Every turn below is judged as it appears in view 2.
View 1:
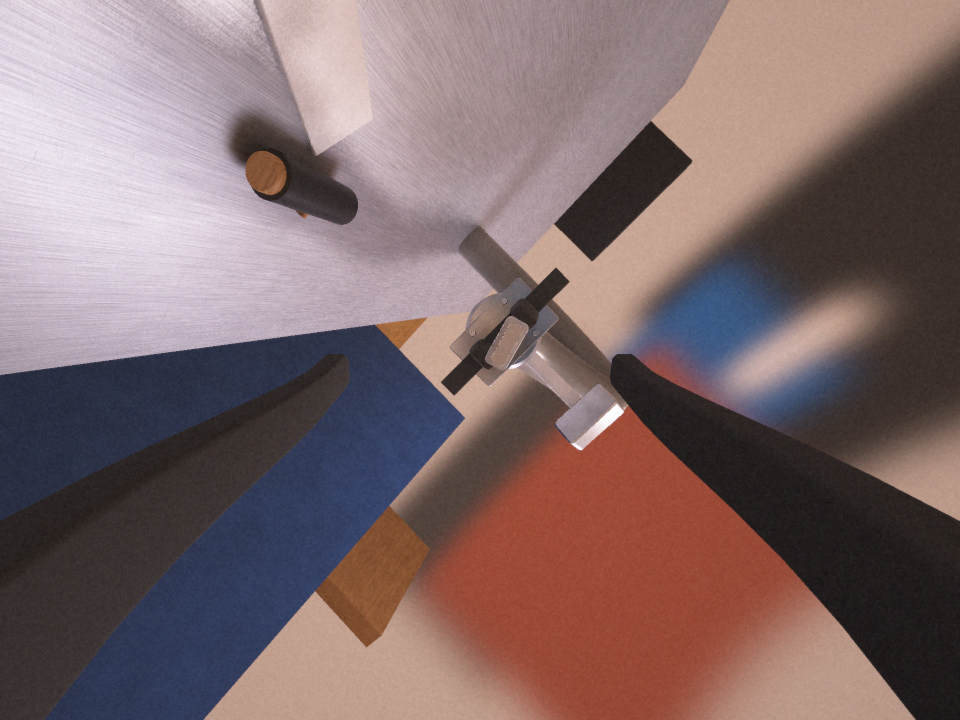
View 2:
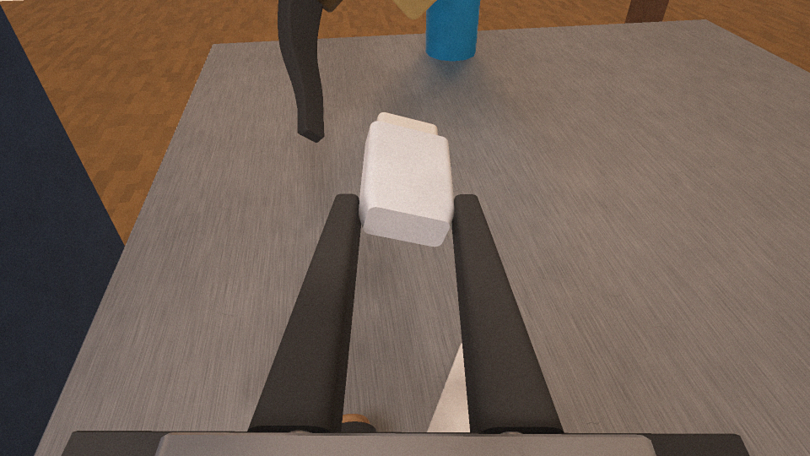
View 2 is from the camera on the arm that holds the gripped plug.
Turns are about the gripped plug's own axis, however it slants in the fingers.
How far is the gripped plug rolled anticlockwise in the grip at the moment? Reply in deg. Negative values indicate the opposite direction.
-16

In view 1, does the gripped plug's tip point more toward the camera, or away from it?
Toward
